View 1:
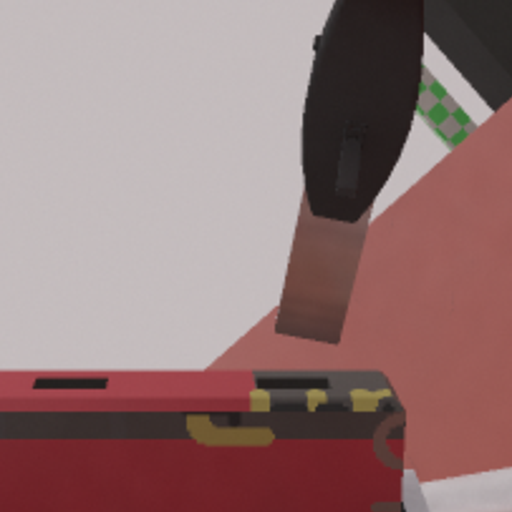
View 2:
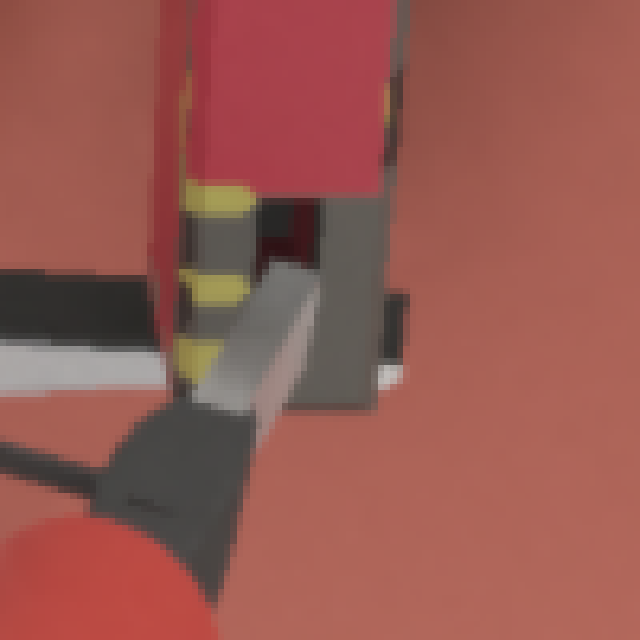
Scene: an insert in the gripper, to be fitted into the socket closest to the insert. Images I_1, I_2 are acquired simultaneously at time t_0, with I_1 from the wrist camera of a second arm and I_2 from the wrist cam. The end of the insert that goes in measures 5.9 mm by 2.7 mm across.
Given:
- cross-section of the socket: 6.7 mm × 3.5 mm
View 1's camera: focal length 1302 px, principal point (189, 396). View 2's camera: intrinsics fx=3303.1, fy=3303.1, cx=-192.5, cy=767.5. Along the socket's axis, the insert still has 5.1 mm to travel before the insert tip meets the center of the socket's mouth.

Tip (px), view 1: (307, 331)
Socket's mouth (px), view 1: (293, 383)
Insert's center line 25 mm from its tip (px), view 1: (365, 74)
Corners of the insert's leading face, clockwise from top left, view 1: (276, 316), (340, 329), (338, 345), (273, 333)
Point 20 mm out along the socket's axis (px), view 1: (298, 164)
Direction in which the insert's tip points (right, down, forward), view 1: [-0.13, 0.78, 0.61]
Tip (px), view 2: (289, 312)
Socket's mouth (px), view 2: (287, 258)
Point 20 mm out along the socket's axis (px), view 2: (330, 405)
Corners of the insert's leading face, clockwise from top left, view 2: (275, 257), (324, 271), (304, 366), (255, 353)
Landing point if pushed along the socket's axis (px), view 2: (279, 278)
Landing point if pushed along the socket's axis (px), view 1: (305, 384)

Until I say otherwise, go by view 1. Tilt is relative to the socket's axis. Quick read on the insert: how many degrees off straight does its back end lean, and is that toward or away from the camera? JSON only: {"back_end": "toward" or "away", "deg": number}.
{"back_end": "toward", "deg": 20}

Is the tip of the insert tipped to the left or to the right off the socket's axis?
Left

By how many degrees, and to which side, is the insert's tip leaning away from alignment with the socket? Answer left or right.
9 degrees, left

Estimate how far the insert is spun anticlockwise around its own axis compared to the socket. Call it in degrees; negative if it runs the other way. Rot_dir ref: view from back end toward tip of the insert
-7

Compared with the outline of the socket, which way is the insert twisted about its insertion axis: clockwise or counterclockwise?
It's twisted clockwise.

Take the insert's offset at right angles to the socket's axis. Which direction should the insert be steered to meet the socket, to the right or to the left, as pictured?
It should be steered to the left.

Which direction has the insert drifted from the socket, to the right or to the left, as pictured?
It has drifted to the right.
